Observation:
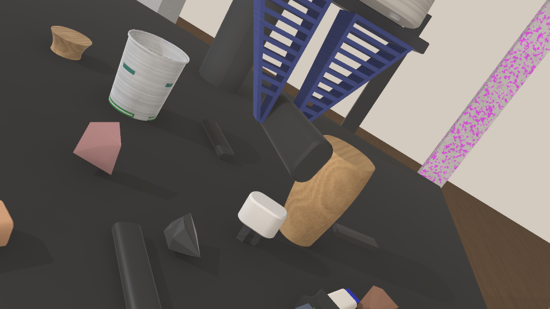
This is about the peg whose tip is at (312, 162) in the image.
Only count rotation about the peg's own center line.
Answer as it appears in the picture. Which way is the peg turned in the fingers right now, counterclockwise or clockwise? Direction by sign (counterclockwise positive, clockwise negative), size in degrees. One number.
-15.0

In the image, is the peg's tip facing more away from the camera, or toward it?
Toward

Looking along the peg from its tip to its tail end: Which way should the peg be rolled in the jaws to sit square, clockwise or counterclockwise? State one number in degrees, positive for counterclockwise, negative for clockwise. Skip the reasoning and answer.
15.0
